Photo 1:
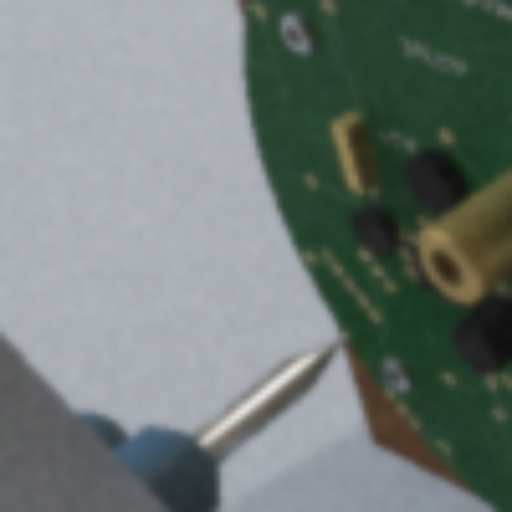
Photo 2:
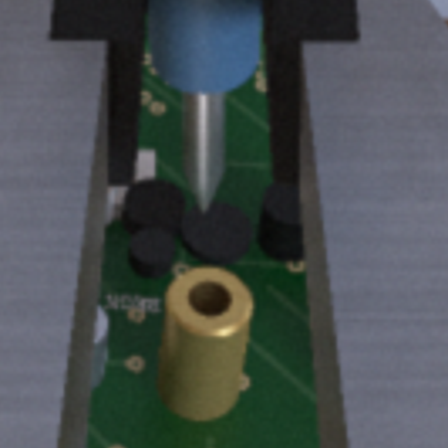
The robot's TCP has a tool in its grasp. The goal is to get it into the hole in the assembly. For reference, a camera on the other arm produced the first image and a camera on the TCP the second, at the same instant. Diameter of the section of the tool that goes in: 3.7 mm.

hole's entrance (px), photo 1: [447, 268]
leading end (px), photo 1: [338, 342]
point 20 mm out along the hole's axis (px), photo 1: [294, 376]
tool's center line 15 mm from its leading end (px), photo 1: [225, 433]
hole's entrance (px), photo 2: [209, 298]
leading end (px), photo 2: [203, 209]
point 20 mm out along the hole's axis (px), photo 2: [228, 163]
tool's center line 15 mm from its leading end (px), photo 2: [204, 99]
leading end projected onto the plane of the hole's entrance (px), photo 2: [190, 313]
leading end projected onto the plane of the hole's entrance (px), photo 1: [456, 259]

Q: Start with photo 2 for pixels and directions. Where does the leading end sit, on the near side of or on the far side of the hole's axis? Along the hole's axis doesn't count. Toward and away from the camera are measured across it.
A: near side

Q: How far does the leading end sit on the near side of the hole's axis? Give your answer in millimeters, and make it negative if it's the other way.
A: 2.1

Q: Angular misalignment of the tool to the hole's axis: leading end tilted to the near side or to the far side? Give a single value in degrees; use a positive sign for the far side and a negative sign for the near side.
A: 1

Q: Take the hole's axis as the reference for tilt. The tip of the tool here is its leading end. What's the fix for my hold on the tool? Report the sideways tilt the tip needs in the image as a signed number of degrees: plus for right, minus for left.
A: -5°

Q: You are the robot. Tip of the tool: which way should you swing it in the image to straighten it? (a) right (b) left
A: b

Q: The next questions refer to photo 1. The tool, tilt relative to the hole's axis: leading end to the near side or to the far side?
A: far side

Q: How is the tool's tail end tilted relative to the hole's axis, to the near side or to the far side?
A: near side
